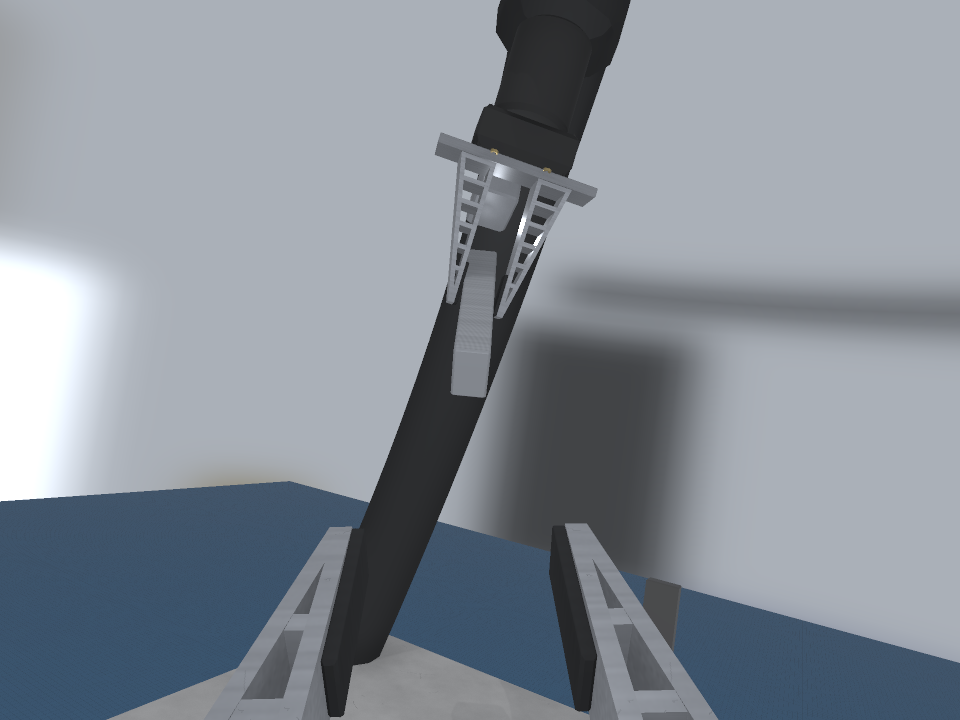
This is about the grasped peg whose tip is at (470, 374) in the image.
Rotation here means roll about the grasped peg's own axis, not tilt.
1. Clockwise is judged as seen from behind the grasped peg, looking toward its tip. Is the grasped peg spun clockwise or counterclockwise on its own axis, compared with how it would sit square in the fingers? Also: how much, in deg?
Clockwise, 14.1°
